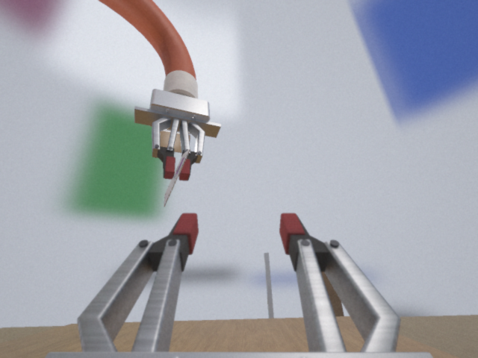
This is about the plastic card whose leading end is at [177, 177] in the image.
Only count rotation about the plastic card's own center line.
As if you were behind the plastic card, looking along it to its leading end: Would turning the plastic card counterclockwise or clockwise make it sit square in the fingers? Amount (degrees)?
clockwise, 17 degrees
